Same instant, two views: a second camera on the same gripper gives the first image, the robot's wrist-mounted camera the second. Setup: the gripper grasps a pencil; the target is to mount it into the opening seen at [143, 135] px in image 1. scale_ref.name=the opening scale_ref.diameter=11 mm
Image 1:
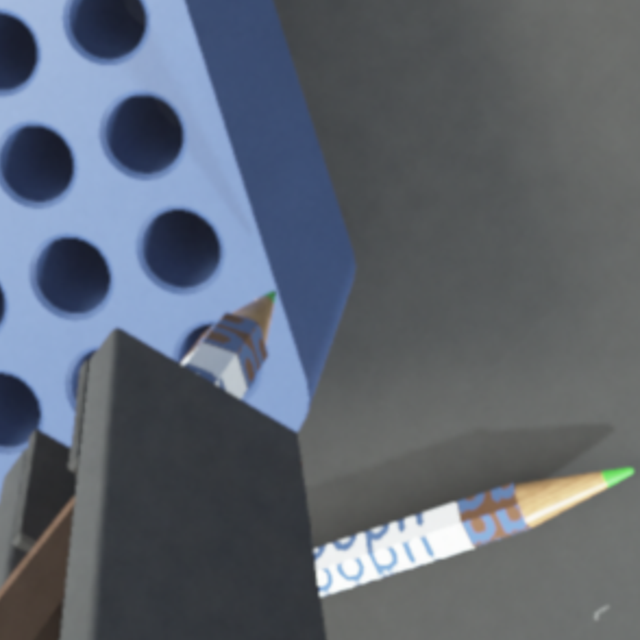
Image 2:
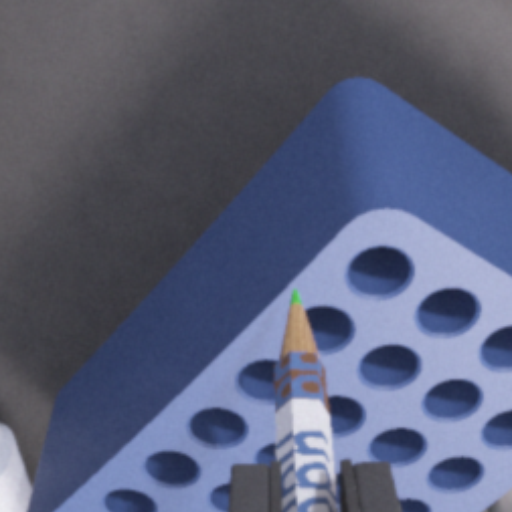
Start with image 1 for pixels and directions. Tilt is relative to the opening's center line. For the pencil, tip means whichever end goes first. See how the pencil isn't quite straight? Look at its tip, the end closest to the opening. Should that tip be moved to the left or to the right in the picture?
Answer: Left
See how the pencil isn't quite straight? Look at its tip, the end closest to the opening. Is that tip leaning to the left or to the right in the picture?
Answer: Right
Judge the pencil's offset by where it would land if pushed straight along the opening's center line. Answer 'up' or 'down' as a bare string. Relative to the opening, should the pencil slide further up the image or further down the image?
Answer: up
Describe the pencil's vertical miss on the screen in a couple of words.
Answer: Too far down
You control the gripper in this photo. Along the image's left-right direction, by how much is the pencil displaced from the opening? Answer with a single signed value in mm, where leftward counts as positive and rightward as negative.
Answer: -18.6 mm
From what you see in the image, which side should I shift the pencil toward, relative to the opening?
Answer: The left
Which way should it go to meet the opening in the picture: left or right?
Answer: Left
